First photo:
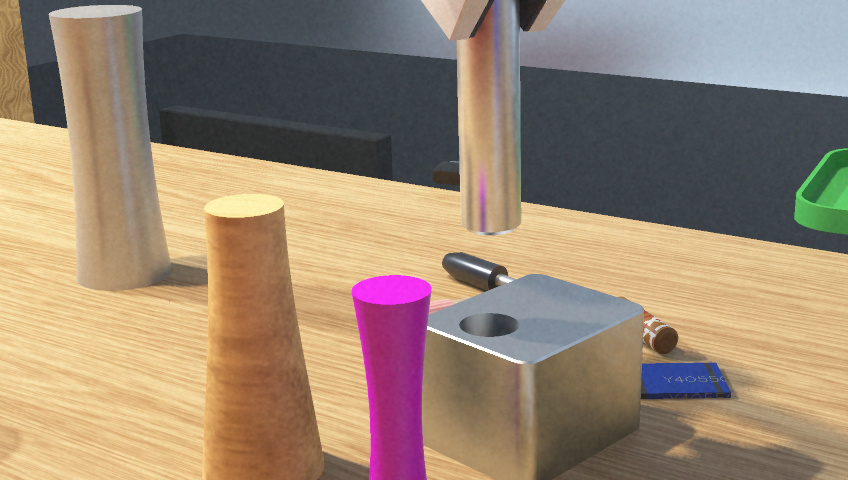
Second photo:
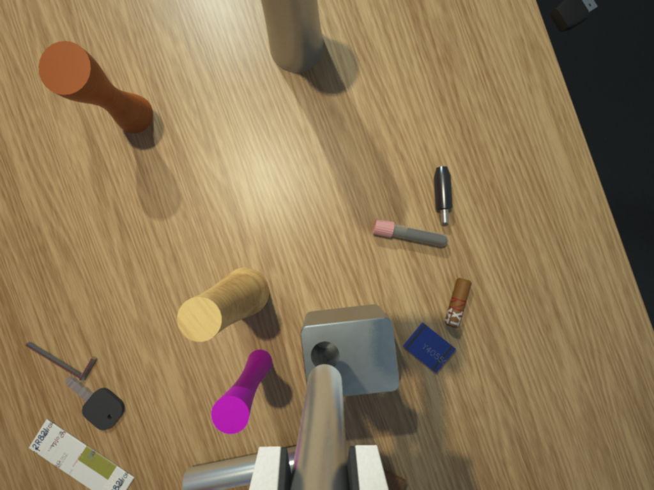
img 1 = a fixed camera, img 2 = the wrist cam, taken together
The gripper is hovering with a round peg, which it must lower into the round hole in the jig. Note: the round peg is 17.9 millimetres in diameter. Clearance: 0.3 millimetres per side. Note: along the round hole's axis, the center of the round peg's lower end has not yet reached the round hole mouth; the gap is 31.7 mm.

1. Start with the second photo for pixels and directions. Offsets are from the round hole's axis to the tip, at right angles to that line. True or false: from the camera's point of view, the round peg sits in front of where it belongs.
False

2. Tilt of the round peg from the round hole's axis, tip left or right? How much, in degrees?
Right, 1°
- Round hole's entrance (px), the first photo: (489, 324)
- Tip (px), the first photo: (491, 227)
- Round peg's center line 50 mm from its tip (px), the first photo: (488, 60)
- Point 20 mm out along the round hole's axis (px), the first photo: (489, 263)
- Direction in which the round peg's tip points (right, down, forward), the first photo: [0.03, 0.94, 0.34]
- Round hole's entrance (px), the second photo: (325, 355)
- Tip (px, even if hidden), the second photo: (324, 379)
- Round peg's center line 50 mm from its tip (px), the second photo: (321, 441)
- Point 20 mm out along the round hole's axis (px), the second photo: (324, 368)
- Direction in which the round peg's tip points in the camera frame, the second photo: [0.05, -0.01, 1.00]
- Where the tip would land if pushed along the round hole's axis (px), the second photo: (325, 357)
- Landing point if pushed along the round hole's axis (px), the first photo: (491, 325)
